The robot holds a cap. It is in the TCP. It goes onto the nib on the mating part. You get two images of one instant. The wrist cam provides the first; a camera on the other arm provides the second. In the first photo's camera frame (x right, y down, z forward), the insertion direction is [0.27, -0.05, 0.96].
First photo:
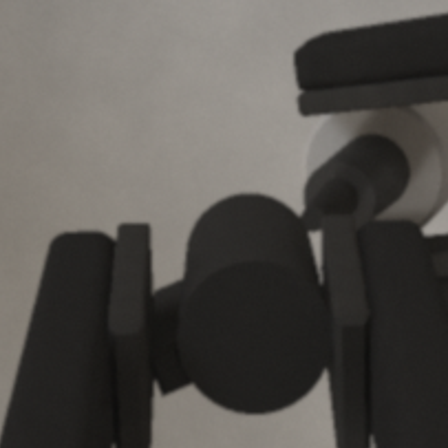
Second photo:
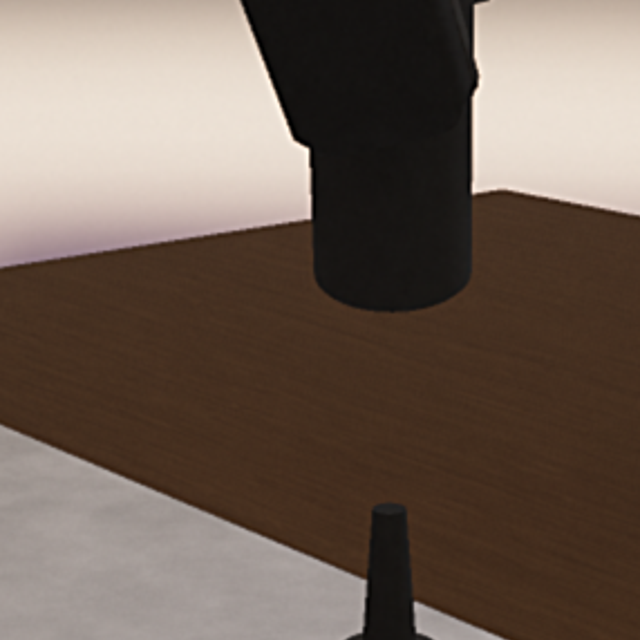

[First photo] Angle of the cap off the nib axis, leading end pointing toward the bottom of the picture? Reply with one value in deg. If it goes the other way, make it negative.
1

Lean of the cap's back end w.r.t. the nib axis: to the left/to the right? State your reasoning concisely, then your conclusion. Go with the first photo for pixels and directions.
Leading end at (249, 255)
20 mm back along its center line: (253, 309)
If it were straight, that would be at (173, 314)
The difference has a component of 76.9 px to the right
At about 13.56 px/mm, that's 76.9 / 13.56 = 5.7 mm
Its back end leans asin(5.7 / 20) = 17° that way, so its leading end points to the left
Answer: Right
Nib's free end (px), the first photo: (312, 219)
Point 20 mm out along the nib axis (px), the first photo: (251, 268)
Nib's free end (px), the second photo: (389, 508)
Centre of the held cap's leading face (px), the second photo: (392, 275)
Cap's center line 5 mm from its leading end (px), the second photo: (391, 206)
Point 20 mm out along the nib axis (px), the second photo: (389, 212)
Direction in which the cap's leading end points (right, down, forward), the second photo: [0.01, 0.84, 0.55]
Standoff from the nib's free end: 15.6 mm
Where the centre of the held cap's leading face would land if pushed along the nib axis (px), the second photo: (392, 501)
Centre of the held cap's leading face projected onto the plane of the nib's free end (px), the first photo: (297, 218)
